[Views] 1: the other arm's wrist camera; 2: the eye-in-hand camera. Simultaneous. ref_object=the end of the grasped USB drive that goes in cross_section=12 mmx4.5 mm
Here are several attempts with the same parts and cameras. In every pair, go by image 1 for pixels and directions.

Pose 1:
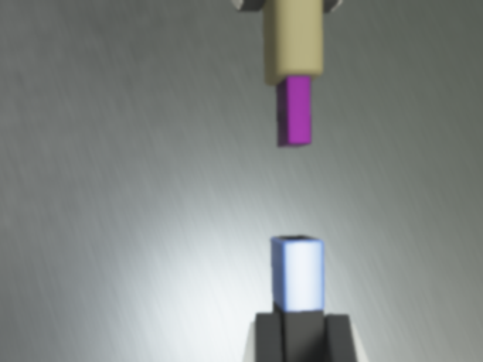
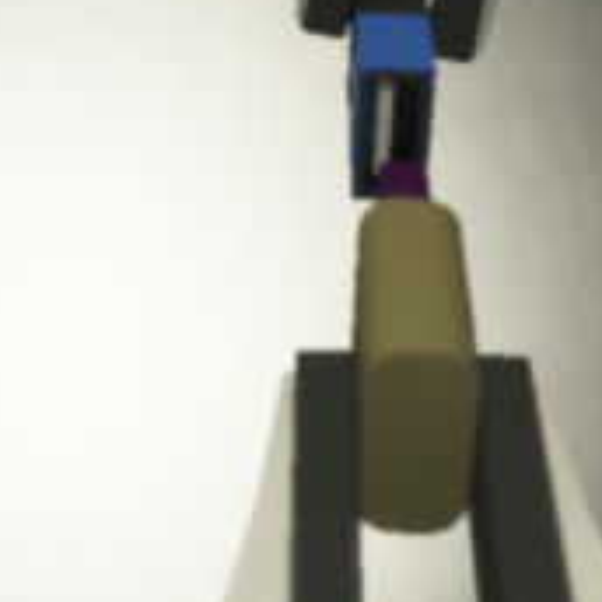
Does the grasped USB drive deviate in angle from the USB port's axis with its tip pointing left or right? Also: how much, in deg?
0 degrees

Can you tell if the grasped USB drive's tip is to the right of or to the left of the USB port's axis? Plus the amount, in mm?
0.0 mm

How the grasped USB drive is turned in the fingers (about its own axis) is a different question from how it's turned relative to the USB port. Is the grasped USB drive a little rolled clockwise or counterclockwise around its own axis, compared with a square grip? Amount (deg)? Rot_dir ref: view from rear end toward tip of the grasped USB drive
0 degrees

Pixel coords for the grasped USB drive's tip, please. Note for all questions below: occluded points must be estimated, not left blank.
[293, 146]

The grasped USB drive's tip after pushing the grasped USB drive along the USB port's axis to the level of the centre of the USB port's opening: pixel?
[295, 238]

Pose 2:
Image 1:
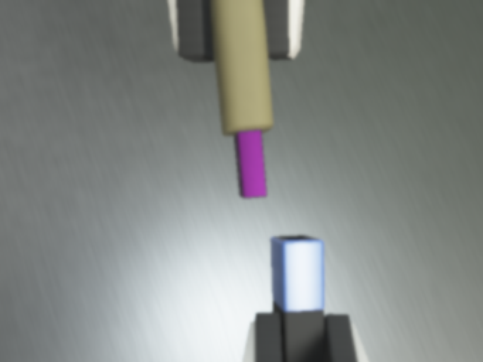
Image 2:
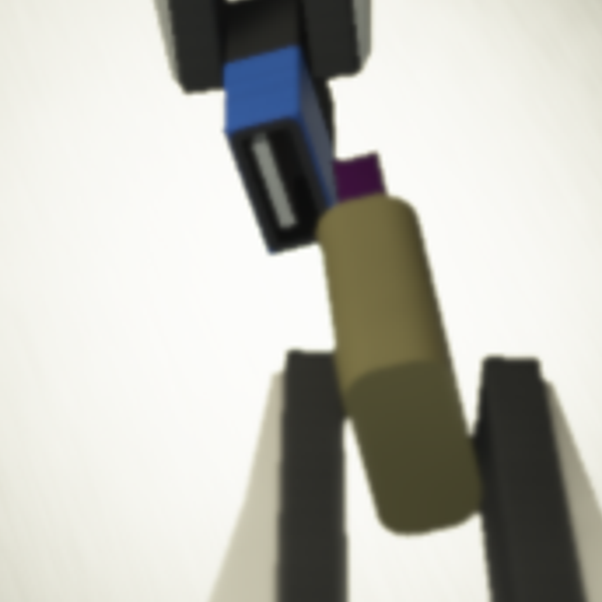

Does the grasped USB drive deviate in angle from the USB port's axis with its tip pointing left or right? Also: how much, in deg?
3 degrees right

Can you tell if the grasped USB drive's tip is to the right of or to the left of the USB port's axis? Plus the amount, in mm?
8.1 mm left

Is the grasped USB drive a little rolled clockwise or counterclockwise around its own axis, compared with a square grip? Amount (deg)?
15 degrees counterclockwise

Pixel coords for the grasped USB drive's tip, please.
[252, 197]

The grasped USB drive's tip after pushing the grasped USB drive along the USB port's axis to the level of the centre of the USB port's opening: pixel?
[254, 239]

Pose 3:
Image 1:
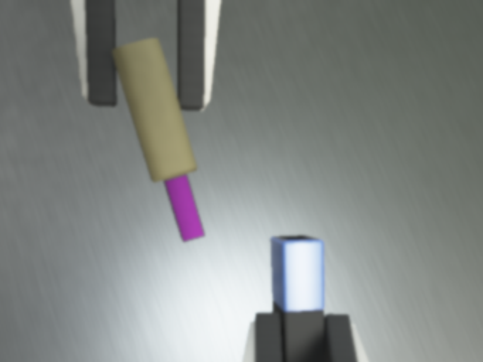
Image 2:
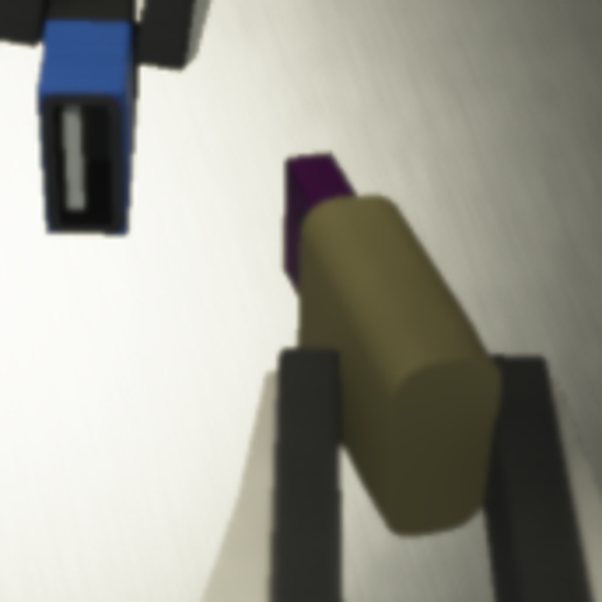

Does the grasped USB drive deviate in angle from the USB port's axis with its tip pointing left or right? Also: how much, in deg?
14 degrees right

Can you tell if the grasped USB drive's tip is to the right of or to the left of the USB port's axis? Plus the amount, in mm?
20.2 mm left

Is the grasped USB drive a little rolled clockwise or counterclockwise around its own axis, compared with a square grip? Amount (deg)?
0 degrees

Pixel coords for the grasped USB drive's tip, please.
[192, 237]

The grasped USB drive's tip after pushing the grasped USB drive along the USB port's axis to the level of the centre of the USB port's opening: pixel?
[192, 240]

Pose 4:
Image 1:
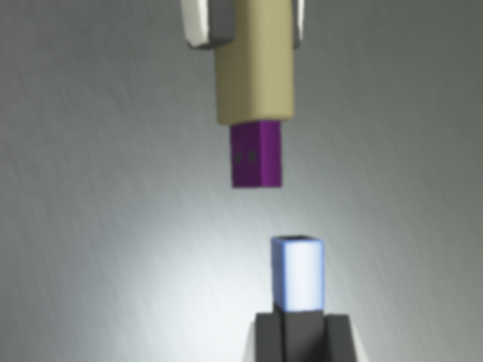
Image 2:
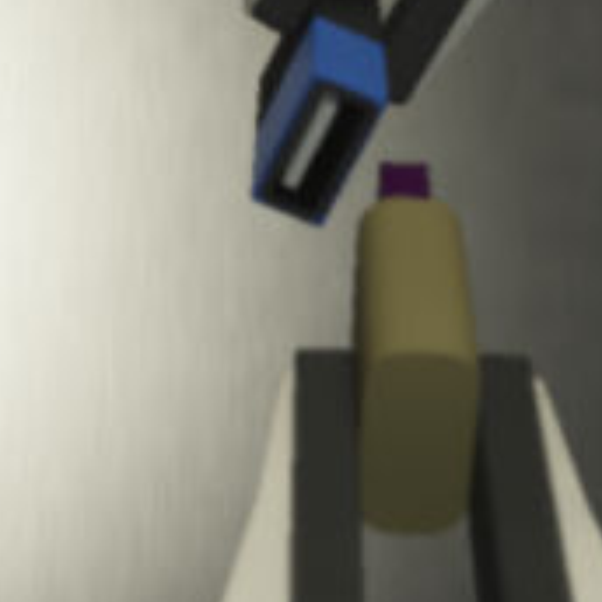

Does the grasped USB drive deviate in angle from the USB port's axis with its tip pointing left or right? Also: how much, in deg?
0 degrees

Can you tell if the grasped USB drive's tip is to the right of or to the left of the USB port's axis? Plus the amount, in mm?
7.3 mm left

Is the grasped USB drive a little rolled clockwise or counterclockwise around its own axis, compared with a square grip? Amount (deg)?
0 degrees

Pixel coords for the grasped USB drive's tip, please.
[256, 188]

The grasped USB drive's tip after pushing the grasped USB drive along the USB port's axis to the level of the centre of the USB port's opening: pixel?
[258, 240]
